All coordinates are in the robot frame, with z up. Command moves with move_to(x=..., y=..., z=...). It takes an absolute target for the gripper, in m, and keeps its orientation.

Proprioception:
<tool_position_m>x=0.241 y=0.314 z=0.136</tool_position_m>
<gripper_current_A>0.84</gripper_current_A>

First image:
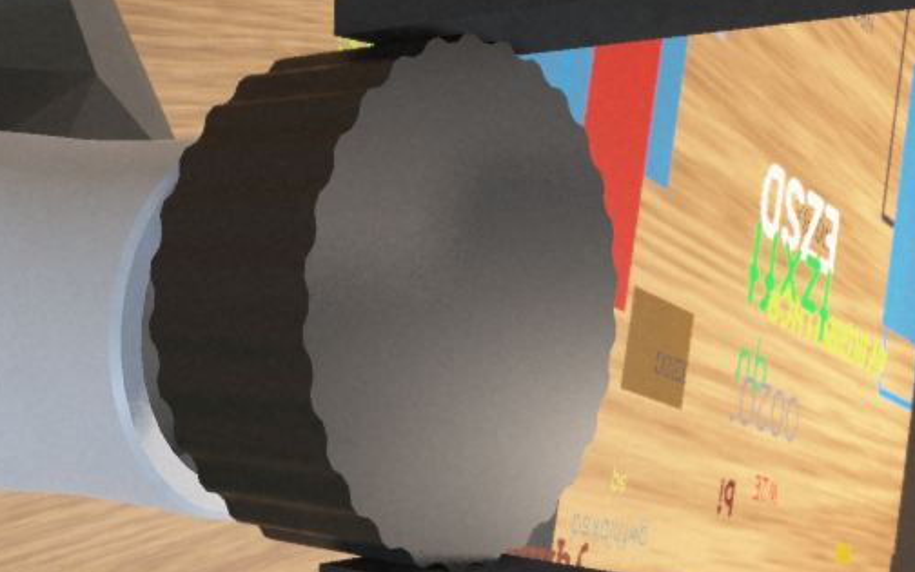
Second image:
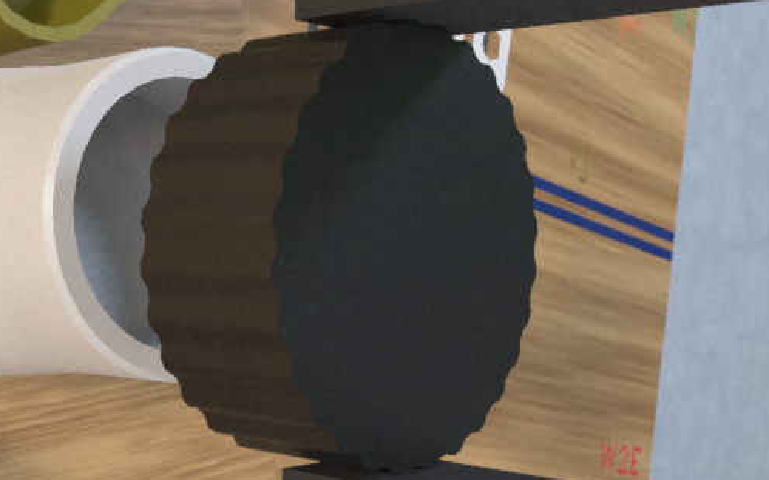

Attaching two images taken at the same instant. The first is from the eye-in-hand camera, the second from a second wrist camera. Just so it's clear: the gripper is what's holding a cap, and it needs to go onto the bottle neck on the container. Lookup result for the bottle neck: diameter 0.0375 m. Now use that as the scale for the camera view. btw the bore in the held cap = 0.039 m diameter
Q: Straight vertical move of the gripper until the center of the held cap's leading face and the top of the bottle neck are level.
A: move_to(x=0.241, y=0.314, z=0.124)

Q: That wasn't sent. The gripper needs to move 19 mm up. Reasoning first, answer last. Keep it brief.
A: Now at x=0.241 y=0.314 z=0.136
Move by x=0.000 y=0.000 z=0.019
x: 0.241 + 0.000 = 0.241
y: 0.314 + 0.000 = 0.314
z: 0.136 + 0.019 = 0.155
So: move_to(x=0.241, y=0.314, z=0.155)
